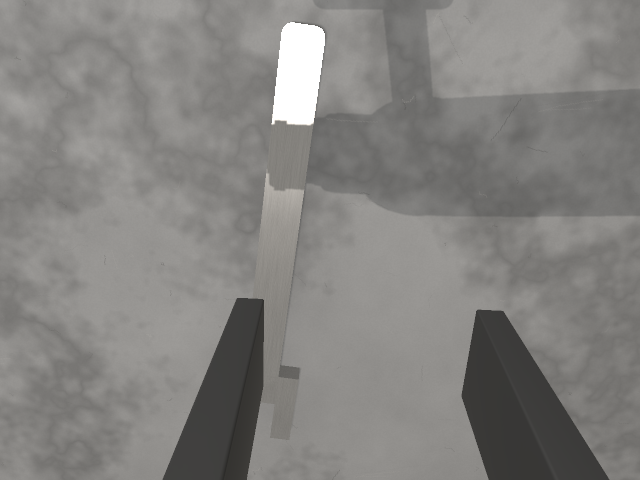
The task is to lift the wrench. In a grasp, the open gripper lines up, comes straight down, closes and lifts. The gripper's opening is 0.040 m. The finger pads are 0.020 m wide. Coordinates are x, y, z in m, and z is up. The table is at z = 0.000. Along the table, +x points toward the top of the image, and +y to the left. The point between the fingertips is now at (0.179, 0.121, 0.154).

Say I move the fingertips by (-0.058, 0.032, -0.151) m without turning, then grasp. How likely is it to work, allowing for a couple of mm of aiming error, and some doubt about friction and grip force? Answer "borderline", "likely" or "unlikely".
likely

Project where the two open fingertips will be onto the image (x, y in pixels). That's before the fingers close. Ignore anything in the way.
(236, 269) and (319, 273)

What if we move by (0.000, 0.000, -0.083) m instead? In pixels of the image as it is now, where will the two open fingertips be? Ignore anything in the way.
(291, 203) and (412, 209)

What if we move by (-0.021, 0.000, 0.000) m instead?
(267, 429) and (458, 438)

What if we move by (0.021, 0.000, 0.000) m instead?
(259, 248) and (480, 259)

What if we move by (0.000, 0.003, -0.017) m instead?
(259, 301) and (438, 309)

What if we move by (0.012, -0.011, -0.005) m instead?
(320, 280) and (526, 290)

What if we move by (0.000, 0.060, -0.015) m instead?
(0, 304) and (181, 313)
